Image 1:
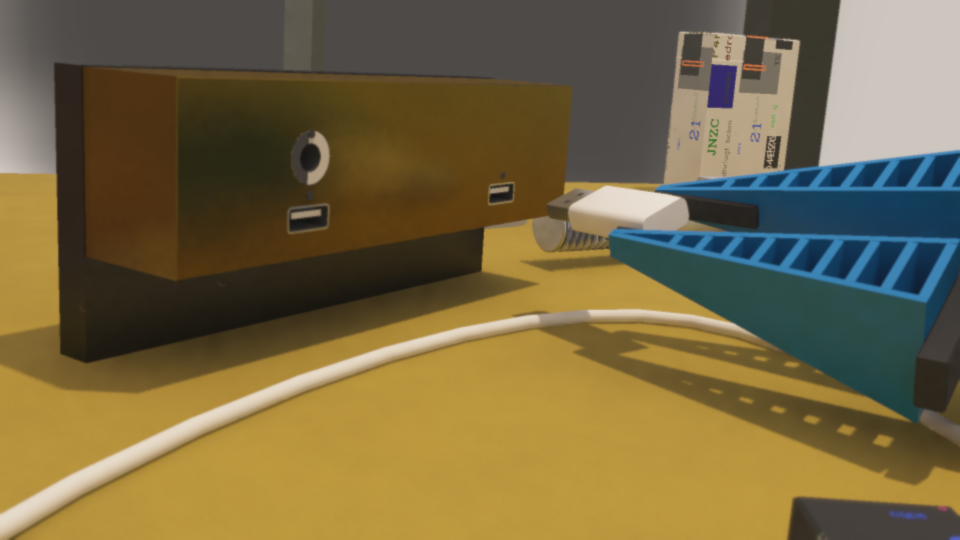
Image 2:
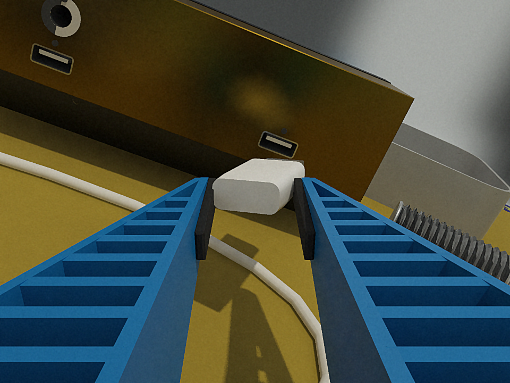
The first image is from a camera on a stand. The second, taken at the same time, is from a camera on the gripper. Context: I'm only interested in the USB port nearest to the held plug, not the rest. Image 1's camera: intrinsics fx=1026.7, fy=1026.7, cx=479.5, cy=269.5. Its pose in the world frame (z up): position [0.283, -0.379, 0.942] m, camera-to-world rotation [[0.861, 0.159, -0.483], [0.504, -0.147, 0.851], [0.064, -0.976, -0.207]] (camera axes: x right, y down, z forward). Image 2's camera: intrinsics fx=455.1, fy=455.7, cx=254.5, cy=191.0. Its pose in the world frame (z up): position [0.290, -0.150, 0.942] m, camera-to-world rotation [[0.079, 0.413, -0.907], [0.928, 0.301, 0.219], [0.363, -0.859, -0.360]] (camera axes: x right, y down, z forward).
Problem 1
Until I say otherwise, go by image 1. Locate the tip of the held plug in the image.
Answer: (562, 203)
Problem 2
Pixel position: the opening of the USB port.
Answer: (501, 193)
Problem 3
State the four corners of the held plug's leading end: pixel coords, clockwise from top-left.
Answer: (545, 204), (575, 187), (579, 201), (549, 218)
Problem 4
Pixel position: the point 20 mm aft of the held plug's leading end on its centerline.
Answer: (610, 211)
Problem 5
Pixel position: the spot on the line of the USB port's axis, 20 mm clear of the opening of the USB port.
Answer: (559, 202)
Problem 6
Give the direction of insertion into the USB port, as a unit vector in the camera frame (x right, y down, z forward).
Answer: [-0.81, -0.17, 0.55]
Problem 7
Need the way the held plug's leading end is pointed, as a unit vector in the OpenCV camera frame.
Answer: [-0.59, -0.16, 0.79]
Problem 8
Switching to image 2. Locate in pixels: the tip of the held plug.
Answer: (285, 166)
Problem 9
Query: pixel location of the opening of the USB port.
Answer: (278, 144)
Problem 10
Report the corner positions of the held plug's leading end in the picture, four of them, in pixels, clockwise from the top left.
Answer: (266, 157), (304, 160), (303, 174), (266, 171)
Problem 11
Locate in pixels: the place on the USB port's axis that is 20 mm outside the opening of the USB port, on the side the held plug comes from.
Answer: (281, 163)
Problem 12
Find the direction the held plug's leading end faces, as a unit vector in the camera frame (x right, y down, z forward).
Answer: [0.29, -0.22, 0.93]
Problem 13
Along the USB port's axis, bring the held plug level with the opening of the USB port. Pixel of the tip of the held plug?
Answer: (281, 147)
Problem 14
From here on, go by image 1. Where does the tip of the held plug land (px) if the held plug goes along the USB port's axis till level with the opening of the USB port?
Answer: (504, 193)
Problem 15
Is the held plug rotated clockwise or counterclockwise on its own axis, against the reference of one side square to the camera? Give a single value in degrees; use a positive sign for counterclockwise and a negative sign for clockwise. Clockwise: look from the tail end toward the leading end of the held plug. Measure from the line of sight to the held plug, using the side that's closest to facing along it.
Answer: 31
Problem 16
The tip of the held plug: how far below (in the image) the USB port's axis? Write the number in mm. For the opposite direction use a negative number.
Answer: 0.1
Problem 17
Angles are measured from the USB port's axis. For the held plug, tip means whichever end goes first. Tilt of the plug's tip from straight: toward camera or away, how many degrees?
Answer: Away, 19°
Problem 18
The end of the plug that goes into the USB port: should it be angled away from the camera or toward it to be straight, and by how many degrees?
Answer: Toward the camera, 19°
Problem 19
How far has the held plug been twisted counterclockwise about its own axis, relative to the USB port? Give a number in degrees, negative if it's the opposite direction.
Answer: 21
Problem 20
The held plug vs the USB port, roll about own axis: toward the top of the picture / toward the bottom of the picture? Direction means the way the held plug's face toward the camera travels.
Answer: Down
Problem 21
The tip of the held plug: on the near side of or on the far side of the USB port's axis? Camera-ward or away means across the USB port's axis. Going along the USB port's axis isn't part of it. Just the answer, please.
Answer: Far side
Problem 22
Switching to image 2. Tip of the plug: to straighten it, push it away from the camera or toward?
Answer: Toward
